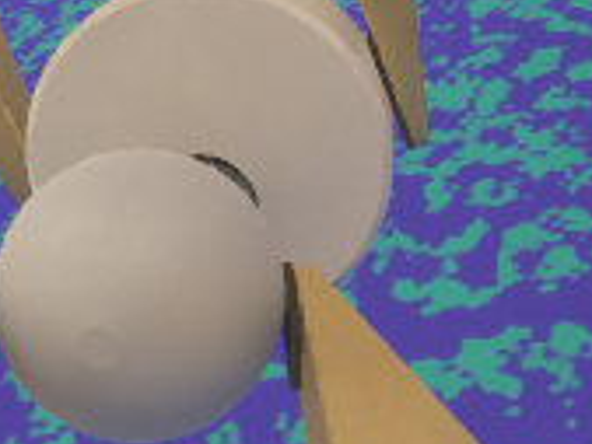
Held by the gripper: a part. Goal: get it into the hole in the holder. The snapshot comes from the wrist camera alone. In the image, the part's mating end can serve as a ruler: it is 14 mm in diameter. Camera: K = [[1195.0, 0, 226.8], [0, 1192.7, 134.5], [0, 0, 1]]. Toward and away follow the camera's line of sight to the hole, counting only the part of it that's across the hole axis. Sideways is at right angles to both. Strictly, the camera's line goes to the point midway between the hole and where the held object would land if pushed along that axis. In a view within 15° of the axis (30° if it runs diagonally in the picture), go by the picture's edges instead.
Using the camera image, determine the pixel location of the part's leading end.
[202, 211]

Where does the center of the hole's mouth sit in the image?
[202, 208]

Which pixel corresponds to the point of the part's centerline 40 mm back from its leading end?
[118, 322]

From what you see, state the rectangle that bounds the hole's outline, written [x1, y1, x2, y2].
[145, 154, 258, 260]

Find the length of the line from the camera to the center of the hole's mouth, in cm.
15.5 cm

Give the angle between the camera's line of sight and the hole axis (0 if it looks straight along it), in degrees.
23 degrees

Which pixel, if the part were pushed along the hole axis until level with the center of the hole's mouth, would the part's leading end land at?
[203, 208]

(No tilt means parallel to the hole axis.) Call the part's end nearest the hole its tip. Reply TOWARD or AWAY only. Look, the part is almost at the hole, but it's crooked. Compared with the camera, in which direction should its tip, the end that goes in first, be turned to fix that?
TOWARD

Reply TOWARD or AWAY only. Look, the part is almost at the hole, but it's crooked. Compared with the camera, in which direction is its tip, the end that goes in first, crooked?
AWAY

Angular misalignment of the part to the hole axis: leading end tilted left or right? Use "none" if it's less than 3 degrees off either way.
right

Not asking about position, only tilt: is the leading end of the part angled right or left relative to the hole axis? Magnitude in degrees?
right, 5 degrees
